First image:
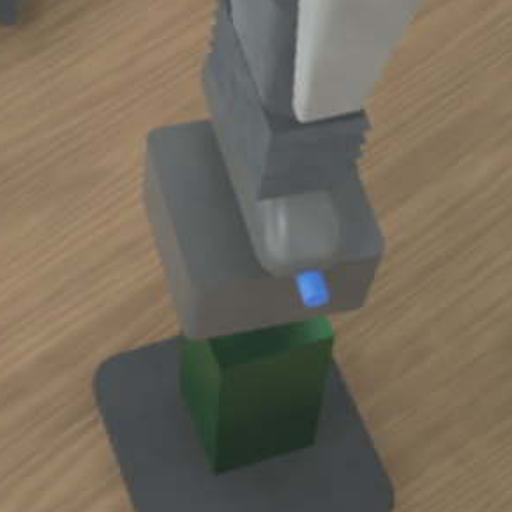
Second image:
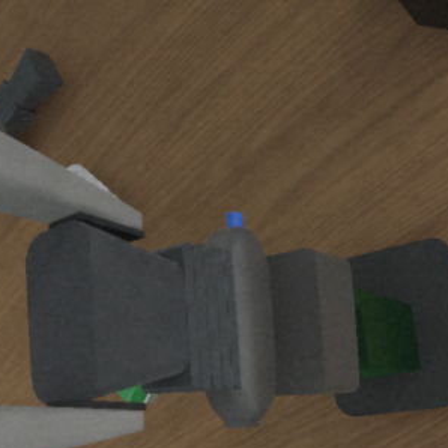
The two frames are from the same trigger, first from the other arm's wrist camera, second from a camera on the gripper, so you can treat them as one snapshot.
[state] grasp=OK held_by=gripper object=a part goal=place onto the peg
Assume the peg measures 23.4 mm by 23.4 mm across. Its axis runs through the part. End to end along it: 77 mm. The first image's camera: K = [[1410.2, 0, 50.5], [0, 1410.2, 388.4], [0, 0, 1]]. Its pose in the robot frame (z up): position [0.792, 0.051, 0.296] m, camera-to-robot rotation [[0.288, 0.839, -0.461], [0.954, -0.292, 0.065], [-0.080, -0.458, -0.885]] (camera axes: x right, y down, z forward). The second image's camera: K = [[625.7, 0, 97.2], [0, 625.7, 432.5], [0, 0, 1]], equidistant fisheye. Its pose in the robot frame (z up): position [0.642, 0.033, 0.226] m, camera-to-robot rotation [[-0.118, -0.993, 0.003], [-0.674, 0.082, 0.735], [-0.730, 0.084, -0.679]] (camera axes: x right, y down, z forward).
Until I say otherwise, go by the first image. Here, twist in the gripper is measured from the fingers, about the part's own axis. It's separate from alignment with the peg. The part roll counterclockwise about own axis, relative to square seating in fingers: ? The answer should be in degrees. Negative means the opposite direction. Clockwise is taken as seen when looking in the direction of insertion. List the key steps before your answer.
Across its leading end, its midline runs from [161, 264] to [340, 230]
Square in the fingers, that would run from [161, 264] to [340, 230]
So it's rolled about 0°
=> 0
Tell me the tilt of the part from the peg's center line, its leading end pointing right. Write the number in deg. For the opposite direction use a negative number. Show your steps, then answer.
Leading end at [251, 247]
50 mm back along its center line: [290, 62]
If it were straight, that would be at [266, 66]
The difference has a component of 23.5 px right
At about 6.7 px/mm, that's 23.5 / 6.7 = 3.5 mm
Its rear end leans asin(3.5 / 50) = 4° that way, so its leading end points left
=> -4
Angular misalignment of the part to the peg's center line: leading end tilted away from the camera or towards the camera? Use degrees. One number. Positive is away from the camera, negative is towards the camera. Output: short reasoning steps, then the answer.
Leading end at [251, 247]
50 mm back along its center line: [290, 62]
If it were straight, that would be at [266, 66]
The difference has a component of 5.2 px away from the camera
At about 5.2 px/mm, that's 5.2 / 5.2 = 1.0 mm
Its rear end leans asin(1.0 / 50) = 1° that way, so its leading end points towards the camera
=> -1
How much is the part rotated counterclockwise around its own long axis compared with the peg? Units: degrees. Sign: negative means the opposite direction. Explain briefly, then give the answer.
Across its leading end, its midline runs from [161, 264] to [340, 230]
Matched to the peg, that would run from [163, 270] to [337, 224]
So it's rolled about 5° clockwise
=> -5
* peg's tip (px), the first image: [256, 303]
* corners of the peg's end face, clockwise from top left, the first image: [179, 272], [290, 238], [335, 335], [220, 370]
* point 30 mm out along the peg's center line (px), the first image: [264, 216]
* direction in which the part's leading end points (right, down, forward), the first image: [0.01, 0.47, 0.88]
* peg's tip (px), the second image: [328, 335]
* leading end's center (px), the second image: [300, 330]
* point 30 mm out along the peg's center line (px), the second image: [277, 330]
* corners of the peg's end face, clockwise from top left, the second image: [288, 304], [357, 288], [369, 369], [299, 380]
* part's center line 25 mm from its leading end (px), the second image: [243, 325]
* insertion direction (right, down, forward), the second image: [0.73, -0.08, 0.68]
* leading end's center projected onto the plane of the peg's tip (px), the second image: [334, 333]
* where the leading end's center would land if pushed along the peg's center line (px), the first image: [246, 307]
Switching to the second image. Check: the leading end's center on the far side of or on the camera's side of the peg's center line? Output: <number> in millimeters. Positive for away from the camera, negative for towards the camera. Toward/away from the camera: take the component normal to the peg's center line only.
-2.0
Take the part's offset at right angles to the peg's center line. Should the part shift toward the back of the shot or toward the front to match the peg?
Toward the back
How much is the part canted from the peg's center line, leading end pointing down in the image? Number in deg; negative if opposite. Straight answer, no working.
0
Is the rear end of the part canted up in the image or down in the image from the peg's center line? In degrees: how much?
0°
